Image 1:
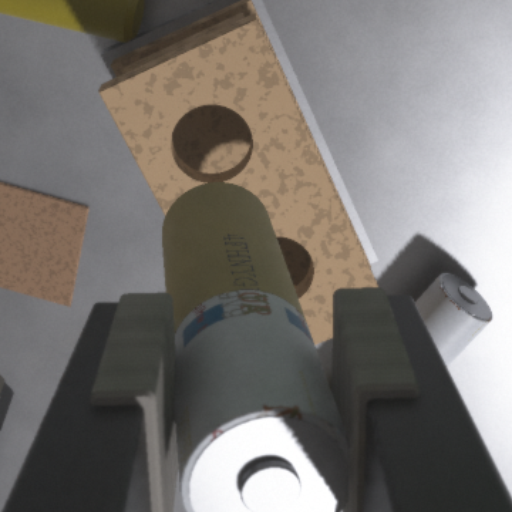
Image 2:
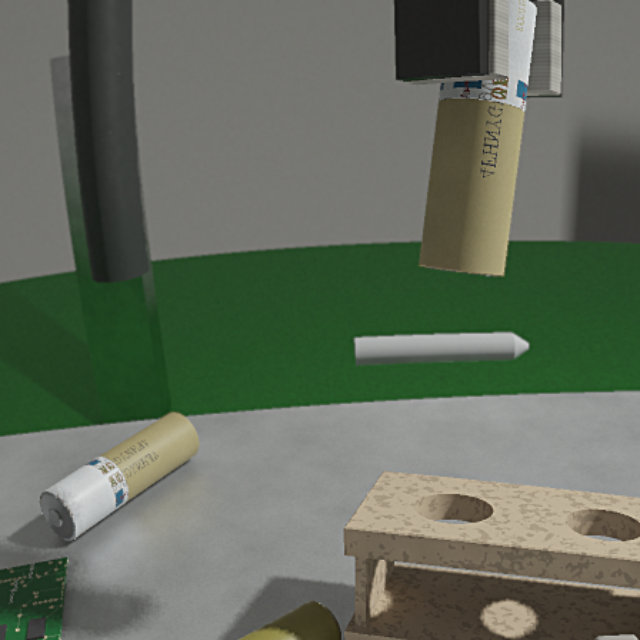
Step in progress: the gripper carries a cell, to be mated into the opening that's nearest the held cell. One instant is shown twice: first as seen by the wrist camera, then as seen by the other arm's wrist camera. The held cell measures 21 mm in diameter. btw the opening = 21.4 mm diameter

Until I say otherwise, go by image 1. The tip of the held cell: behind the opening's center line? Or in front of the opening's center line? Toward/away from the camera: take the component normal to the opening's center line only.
In front
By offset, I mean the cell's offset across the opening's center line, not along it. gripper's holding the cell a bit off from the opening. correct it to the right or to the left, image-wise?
to the left
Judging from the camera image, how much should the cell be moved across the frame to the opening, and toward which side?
0.6 mm toward the left
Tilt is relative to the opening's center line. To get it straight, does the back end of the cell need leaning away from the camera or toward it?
Toward the camera
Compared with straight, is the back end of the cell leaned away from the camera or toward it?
Away from the camera
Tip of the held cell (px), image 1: [216, 232]
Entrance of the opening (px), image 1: [212, 144]
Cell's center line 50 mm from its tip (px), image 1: [248, 384]
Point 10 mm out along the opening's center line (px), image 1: [212, 156]
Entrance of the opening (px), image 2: [453, 508]
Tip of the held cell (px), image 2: [461, 271]
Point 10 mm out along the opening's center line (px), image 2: [455, 472]
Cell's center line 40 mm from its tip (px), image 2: [480, 114]
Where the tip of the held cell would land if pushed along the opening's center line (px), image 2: [448, 505]
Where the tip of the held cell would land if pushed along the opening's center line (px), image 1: [214, 137]
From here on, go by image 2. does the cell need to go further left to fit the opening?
no
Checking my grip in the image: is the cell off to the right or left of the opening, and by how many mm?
Left, 1.4 mm
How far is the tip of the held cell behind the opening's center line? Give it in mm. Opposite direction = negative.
1.6
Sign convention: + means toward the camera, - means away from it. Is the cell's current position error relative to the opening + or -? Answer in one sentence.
The error is -.
